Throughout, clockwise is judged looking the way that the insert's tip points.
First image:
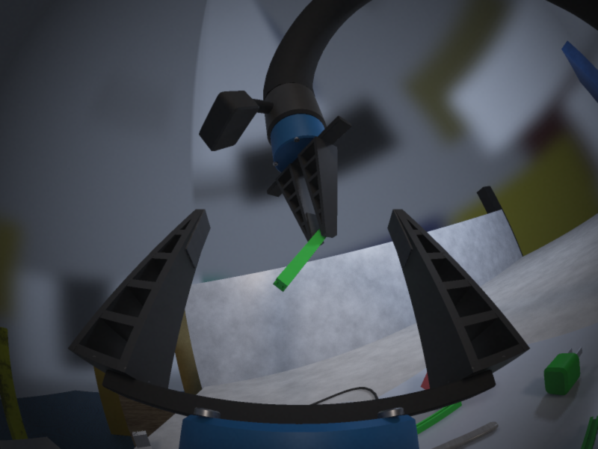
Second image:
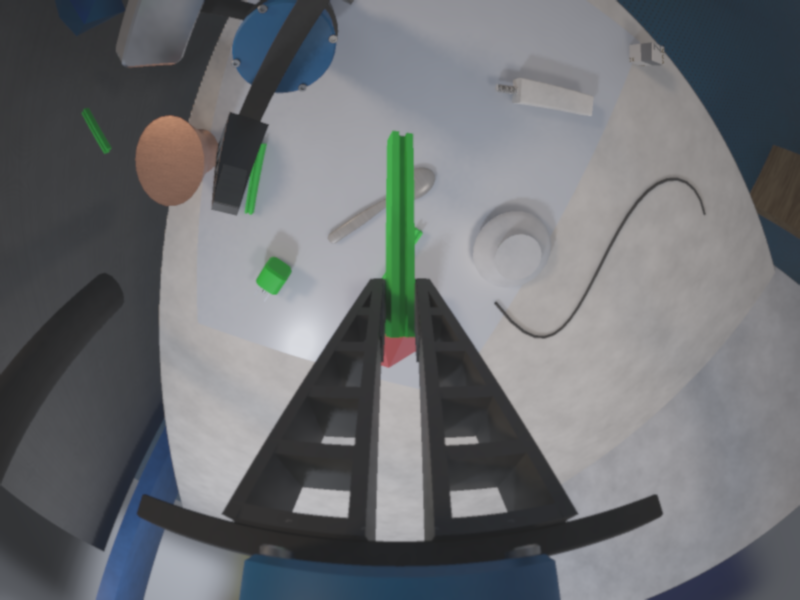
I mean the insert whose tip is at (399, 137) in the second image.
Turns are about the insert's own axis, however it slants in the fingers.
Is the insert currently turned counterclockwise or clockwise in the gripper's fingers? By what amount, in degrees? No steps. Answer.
17° clockwise
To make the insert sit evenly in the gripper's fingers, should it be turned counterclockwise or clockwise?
Counterclockwise
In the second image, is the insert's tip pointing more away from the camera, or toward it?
Away
